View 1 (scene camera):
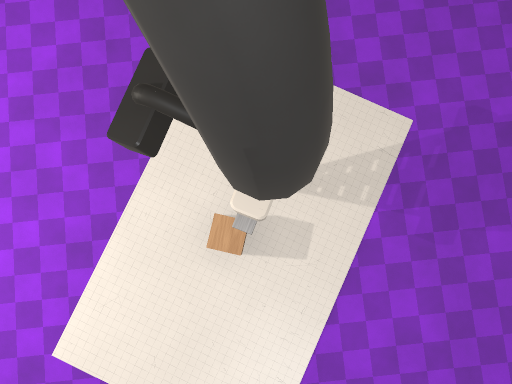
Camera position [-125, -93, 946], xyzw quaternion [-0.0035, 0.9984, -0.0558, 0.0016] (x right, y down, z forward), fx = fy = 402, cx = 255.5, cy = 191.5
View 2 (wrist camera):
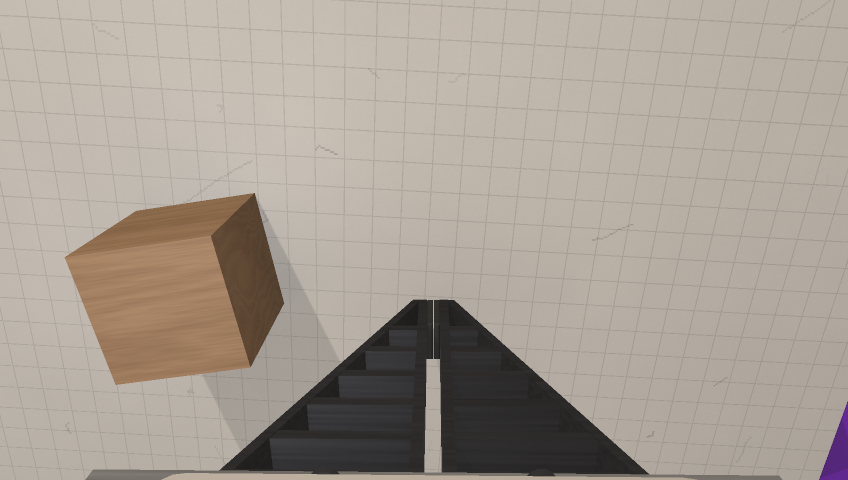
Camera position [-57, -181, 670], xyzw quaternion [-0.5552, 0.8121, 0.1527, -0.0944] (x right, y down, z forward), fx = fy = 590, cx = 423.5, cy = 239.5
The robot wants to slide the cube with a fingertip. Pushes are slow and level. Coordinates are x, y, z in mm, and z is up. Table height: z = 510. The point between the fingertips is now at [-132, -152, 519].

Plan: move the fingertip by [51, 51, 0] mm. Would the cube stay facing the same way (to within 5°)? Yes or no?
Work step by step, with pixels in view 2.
The push goes from [433, 316] to [188, 219].
In view 2, it goes mostly left.
The center of mass is at [189, 283]. Projected to the push's height, it's at [200, 271].
The push's line passes above the center of mass.
Pushing left, above the center of mass, turns it counterclockwise.
Answer: No
